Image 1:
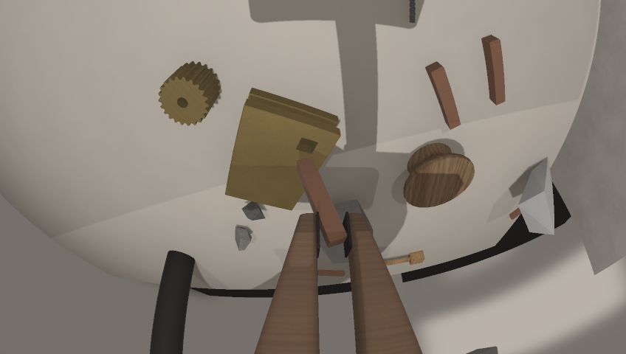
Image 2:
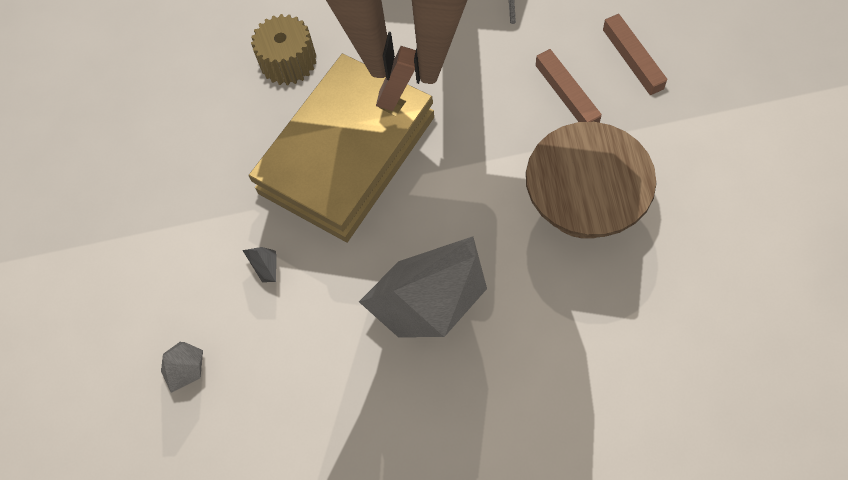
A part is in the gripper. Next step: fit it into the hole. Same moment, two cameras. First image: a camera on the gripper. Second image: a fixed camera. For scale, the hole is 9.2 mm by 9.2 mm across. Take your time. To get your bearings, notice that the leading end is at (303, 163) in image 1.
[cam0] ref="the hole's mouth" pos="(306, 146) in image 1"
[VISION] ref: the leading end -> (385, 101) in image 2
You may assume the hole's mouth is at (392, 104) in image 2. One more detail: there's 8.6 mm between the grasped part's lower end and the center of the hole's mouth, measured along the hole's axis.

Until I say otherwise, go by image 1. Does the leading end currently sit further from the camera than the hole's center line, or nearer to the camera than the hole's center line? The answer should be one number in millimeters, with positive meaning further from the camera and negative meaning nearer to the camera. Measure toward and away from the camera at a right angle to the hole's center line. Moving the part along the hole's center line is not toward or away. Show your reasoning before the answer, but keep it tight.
Image 1: leading end at (303, 163), hole at (306, 146)
Image 2: leading end at (385, 101), hole at (392, 104)
Let g be the gap along the axis, d the offset away from image 1's camera, and s the offset to the right in image 1
s ≈ -1.4 mm
In image 1 it looks 8.7 mm out along the axis: 0.66 g + 0.75 d + 0.01 s = 8.7
In image 2 it looks 2.0 mm out along the axis: 0.56 g - 0.78 d - 0.28 s = 2.0
Solving: g = 8.6 mm, d = 4.1 mm
Answer: +4.1
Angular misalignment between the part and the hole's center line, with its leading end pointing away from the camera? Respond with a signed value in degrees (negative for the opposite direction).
-6
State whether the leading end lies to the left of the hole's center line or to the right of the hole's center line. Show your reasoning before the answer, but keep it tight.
Leading end at (303, 163), hole at (306, 146)
Gap along the axis ≈ 8.6 mm
Pushed straight in, it lands at (304, 151)
Its miss has a component of 2.7 px to the left
Scale that way ≈ 1.86 px/mm
Offset = 2.7 / 1.86 = 1.5 mm
Answer: Left
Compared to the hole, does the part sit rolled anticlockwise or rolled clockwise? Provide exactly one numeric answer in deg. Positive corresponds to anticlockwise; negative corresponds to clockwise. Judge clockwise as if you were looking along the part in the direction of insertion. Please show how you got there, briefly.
Across its leading end, its midline runs from (297, 164) to (310, 161)
Matched to the hole, that would run from (297, 163) to (309, 163)
So it's rolled about 21° anticlockwise
Answer: +21
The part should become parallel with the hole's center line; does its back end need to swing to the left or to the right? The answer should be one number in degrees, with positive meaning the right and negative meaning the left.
-19
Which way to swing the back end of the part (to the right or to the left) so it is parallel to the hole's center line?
Left
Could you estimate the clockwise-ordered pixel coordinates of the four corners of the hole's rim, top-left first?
(301, 137), (318, 142), (311, 154), (295, 149)
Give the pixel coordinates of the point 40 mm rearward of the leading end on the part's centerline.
(333, 232)
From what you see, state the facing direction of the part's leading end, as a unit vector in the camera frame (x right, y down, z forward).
[-0.34, -0.78, 0.52]
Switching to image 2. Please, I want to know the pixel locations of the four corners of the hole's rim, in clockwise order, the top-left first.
(389, 93), (406, 101), (395, 115), (378, 107)
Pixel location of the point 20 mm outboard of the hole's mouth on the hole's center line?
(388, 79)
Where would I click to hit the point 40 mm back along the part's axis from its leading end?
(405, 62)
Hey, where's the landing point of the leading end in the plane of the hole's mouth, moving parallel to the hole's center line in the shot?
(387, 111)
